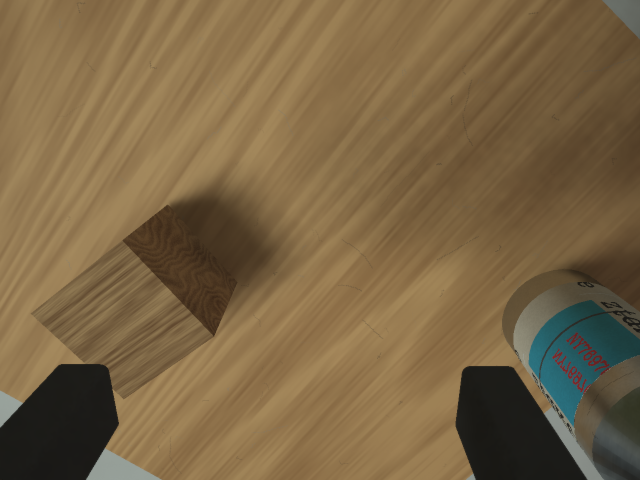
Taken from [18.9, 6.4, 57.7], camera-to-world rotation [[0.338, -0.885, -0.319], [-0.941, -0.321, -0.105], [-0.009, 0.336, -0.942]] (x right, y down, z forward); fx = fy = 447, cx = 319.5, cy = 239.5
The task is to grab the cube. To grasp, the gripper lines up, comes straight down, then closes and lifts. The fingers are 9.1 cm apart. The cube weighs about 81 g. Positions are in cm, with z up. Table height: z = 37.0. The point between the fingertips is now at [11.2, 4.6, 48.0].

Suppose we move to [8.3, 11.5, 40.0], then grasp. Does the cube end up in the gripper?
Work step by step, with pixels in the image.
Open fingertips: [27, 282] and [235, 282]
Their height above the table: 3.0 cm
Way in: clear.
The fingers overlap it by 2.1 cm from their tips.
Width at the pads: 6.7 cm
Once gripped, the pads press on it about 15° from head-on.
Weight: about 81 g
Center of mass: [147, 296], 0.9 cm horizontally from the middle of where it's gripped
The pads can hold that.
Answer: Yes
